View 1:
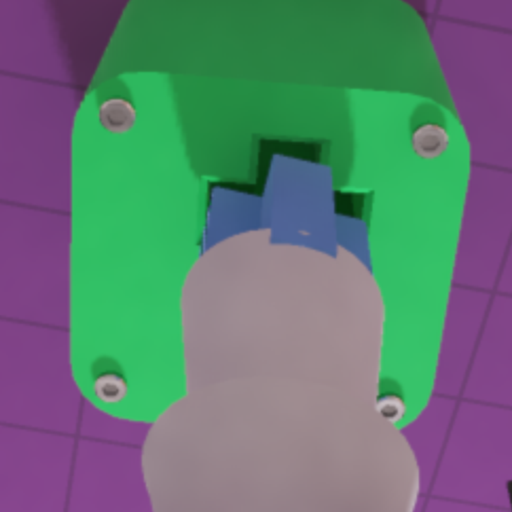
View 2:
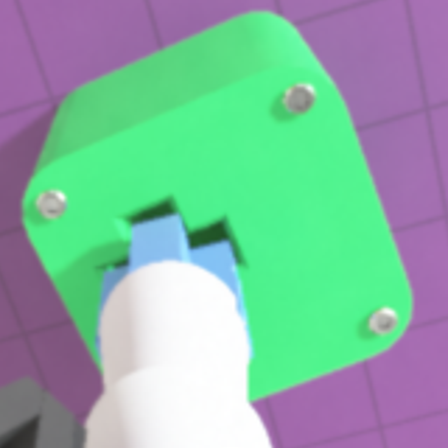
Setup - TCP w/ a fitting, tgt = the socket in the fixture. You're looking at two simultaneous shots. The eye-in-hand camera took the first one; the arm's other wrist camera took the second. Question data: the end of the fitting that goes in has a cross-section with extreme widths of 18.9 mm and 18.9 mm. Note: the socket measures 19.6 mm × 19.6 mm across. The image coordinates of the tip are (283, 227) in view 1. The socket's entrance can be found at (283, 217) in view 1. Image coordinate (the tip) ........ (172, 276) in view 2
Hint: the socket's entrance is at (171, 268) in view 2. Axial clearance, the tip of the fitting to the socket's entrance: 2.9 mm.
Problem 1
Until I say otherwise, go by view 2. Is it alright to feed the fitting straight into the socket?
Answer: No. Roll the fitting 9° counterclockwise, as seen from its tail end. Then guide it straight in.
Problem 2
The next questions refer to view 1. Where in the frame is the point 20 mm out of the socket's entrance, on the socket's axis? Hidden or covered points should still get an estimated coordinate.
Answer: (283, 293)
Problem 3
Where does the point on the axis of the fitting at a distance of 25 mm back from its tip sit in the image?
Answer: (282, 329)
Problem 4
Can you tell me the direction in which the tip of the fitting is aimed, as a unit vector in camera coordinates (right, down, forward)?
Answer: [0.01, -0.46, 0.89]
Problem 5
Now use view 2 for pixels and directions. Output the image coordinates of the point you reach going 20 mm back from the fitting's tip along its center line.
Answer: (173, 336)
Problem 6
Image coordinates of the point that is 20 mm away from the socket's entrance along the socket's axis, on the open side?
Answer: (172, 326)
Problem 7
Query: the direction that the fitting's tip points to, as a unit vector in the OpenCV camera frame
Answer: [-0.01, -0.45, 0.89]
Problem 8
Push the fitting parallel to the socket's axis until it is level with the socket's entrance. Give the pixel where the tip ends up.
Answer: (171, 268)
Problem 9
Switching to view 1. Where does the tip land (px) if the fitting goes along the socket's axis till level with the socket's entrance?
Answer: (283, 217)
